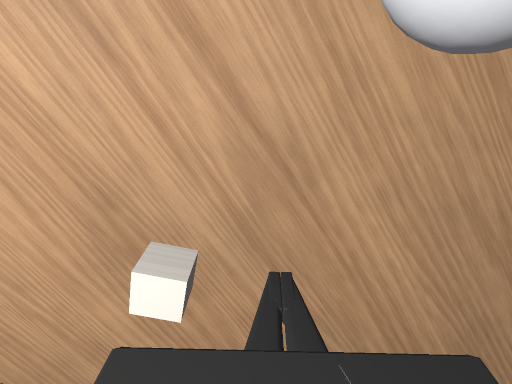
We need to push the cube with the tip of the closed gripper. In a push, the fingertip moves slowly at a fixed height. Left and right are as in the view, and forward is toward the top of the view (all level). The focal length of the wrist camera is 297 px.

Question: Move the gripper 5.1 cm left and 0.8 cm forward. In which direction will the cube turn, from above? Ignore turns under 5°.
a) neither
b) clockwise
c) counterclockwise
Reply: c

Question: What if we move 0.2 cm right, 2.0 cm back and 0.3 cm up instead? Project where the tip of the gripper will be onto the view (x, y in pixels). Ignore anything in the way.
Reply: (282, 310)

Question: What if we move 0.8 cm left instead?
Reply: (265, 278)
